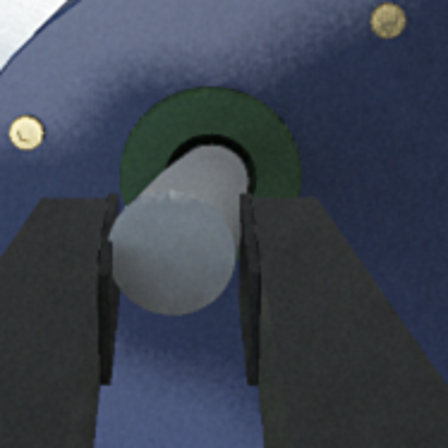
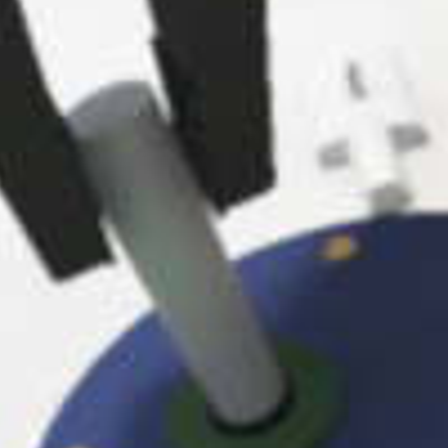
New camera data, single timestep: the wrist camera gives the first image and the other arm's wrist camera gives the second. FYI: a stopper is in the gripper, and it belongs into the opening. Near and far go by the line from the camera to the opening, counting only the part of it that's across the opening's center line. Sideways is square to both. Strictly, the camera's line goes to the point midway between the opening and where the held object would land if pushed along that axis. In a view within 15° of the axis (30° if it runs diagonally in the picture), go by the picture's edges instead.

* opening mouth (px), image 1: x=210, y=178
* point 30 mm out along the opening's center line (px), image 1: x=205, y=256
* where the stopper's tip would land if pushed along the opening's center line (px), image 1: x=211, y=179
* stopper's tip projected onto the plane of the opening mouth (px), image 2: x=252, y=402
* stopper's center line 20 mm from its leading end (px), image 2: x=190, y=279
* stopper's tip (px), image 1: x=211, y=181
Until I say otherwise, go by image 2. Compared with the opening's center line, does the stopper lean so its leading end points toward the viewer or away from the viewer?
toward
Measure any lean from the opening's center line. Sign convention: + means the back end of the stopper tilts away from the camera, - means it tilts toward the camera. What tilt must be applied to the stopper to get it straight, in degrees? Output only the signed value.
-7
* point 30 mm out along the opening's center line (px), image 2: x=183, y=227
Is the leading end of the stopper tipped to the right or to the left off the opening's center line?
right
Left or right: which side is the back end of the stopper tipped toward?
Left
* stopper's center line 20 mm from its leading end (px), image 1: x=196, y=207
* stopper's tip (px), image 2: x=250, y=397
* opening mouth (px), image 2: x=251, y=402
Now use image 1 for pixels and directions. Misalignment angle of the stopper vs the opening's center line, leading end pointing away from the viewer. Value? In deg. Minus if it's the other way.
7
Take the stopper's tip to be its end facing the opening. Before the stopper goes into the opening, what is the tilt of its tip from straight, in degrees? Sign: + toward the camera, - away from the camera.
-7°
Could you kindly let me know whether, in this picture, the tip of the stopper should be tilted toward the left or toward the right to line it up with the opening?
The tip should be tilted toward the left.
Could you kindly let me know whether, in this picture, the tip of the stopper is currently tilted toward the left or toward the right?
The tip is tilted toward the right.
